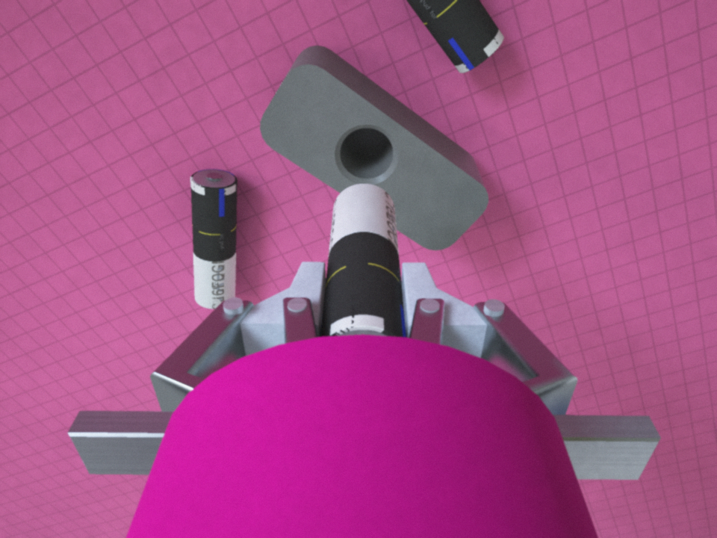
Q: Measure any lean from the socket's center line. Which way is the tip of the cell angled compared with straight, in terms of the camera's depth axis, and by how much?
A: Toward the camera, 2.0°
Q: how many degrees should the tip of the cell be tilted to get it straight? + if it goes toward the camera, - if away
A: -2.0°
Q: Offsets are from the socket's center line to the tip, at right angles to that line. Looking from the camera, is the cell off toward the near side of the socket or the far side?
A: Far side
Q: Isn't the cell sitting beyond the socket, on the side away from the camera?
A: Yes
